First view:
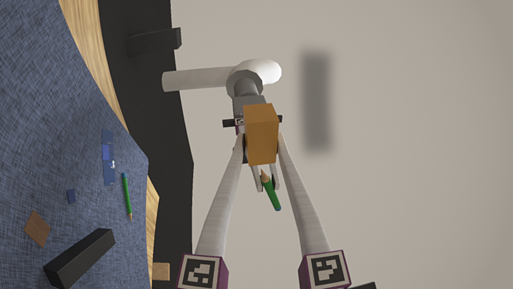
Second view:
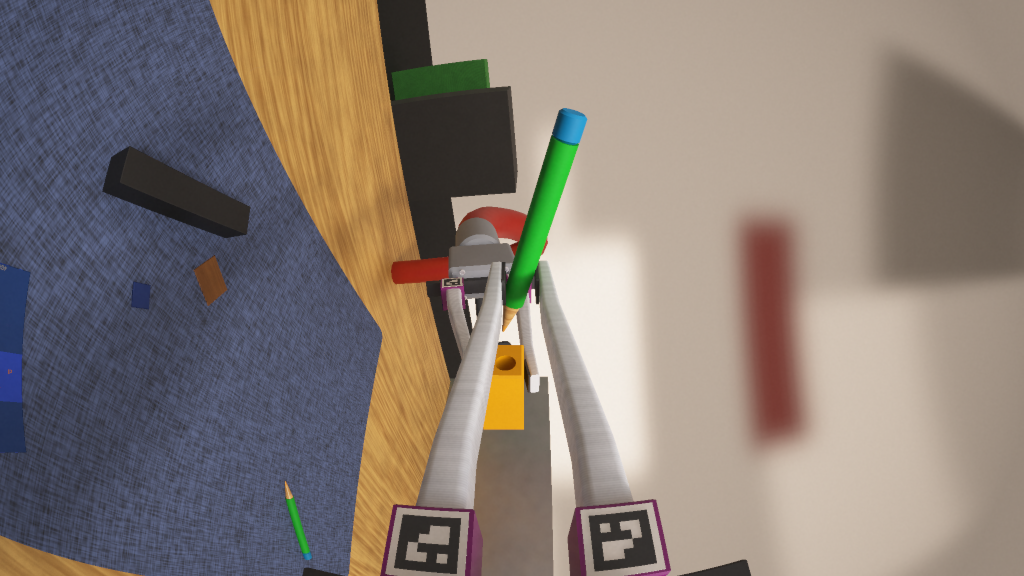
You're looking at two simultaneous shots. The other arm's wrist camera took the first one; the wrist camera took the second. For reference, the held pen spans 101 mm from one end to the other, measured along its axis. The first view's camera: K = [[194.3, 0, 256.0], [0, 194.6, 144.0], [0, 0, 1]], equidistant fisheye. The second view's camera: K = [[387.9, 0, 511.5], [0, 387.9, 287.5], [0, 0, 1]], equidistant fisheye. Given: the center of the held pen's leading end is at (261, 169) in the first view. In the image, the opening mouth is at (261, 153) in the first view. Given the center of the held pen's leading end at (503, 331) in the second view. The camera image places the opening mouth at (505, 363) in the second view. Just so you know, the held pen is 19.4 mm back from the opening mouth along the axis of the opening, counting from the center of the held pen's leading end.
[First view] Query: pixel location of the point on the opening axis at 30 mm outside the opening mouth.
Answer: (261, 175)
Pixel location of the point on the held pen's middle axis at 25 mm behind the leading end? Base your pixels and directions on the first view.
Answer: (266, 182)
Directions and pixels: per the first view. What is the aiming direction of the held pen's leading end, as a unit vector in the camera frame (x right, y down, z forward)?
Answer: [-0.25, -0.63, -0.73]
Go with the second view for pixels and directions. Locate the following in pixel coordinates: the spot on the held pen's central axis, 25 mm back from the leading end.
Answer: (516, 290)
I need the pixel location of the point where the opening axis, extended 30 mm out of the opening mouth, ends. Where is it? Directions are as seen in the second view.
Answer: (503, 314)
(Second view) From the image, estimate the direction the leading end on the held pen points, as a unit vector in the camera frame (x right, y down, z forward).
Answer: [-0.24, 0.75, 0.62]
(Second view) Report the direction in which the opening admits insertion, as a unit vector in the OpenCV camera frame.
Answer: [0.02, 0.82, 0.57]
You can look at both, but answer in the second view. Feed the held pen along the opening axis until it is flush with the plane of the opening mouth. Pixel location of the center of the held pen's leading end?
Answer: (504, 361)
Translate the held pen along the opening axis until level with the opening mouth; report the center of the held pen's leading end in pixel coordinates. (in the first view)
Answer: (261, 154)
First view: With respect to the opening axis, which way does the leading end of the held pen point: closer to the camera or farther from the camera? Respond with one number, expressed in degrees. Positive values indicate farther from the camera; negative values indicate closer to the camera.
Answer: -7.2
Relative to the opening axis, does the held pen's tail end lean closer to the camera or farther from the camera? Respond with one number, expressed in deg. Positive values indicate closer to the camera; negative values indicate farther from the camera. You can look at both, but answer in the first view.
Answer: -7.2
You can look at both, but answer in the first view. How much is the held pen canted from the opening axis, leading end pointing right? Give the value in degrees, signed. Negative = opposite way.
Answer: -13.6
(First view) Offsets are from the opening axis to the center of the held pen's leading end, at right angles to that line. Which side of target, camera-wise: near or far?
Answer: Near.
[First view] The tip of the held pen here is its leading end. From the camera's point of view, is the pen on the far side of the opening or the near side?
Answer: The near side
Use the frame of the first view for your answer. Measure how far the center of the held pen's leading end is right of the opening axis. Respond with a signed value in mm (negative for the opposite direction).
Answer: 0
